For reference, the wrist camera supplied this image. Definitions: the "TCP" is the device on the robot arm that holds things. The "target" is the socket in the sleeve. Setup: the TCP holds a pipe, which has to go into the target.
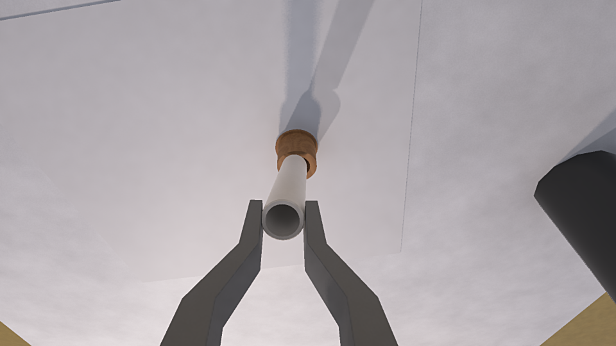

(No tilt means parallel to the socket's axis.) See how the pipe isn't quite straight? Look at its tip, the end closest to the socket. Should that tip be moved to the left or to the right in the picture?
Left
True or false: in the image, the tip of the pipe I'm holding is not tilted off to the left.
True
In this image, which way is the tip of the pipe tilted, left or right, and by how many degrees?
Right, 3 degrees
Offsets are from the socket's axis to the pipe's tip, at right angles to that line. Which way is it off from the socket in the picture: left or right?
Left
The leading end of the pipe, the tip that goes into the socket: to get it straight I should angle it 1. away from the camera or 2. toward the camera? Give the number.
2
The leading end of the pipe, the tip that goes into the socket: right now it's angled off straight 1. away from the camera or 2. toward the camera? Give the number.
1
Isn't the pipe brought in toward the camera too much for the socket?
Yes
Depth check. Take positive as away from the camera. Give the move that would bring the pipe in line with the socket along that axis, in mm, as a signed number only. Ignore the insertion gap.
+4.7
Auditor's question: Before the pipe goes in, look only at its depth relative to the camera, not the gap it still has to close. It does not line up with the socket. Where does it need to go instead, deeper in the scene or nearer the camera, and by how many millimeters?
Deeper in the scene, 4.7 mm
